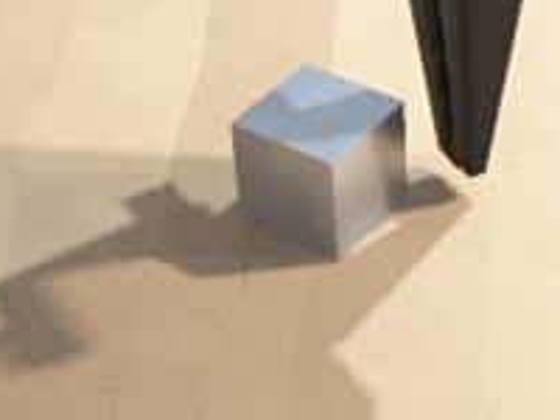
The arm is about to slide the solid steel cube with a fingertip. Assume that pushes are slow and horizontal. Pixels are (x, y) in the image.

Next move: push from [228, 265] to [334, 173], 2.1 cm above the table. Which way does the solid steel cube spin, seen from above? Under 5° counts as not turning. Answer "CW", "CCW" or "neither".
CCW
